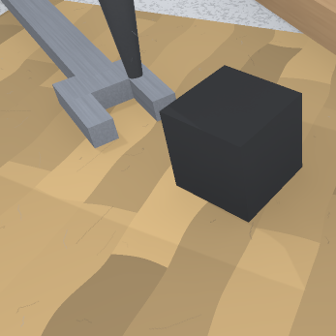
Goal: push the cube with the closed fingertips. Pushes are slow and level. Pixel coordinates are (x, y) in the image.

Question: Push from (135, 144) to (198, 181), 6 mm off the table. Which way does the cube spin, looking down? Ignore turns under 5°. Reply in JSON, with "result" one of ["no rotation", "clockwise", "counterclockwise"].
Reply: {"result": "counterclockwise"}
